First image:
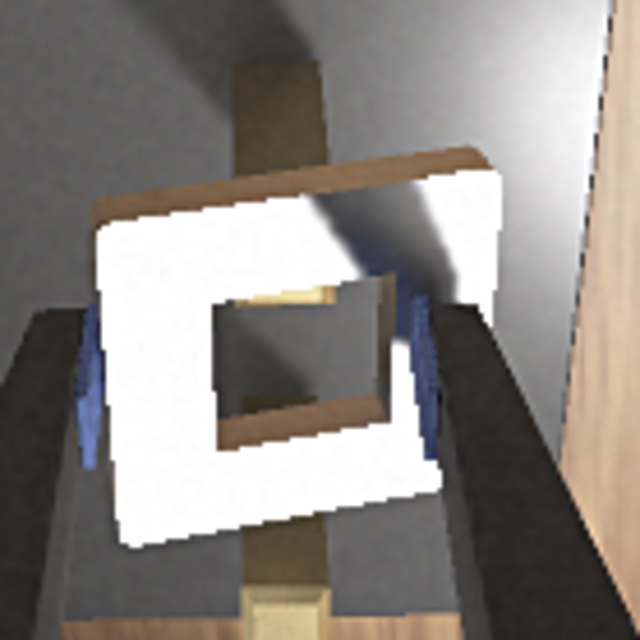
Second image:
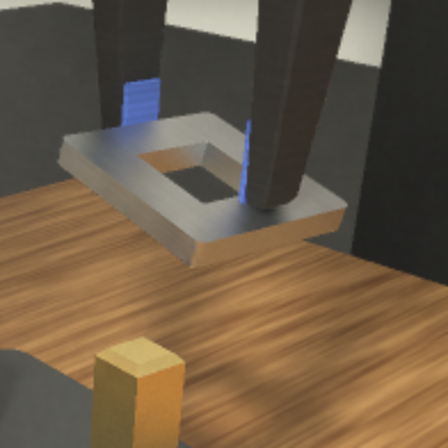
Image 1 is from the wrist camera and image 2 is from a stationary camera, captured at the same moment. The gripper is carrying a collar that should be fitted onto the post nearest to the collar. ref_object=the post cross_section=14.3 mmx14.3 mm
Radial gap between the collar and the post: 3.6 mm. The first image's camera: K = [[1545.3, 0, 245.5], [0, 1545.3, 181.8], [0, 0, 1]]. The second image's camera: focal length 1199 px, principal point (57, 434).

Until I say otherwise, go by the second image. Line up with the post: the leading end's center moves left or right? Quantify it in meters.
0.0097 m left

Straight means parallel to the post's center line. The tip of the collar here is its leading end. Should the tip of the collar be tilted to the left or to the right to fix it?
The tip should be tilted to the right.

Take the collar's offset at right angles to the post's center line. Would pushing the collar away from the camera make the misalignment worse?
Yes

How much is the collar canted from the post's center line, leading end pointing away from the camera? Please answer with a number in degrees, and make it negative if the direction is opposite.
9

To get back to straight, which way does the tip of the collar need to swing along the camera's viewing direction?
Toward the camera
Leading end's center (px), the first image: (290, 335)
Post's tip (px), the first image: (284, 271)
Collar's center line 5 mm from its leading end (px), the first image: (302, 360)
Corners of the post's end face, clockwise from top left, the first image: (247, 241), (321, 240), (320, 301), (248, 302)
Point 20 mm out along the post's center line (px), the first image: (288, 360)
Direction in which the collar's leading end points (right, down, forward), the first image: [-0.24, -0.49, 0.84]
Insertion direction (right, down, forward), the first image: [0.00, -0.52, 0.85]
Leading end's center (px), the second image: (198, 195)
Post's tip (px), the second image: (140, 350)
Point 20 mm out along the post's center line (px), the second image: (146, 265)
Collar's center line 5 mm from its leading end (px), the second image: (204, 175)
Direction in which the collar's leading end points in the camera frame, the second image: [-0.19, 0.76, 0.62]
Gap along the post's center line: 0.0330 m
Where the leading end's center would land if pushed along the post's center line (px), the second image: (185, 335)
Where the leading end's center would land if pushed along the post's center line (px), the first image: (283, 187)
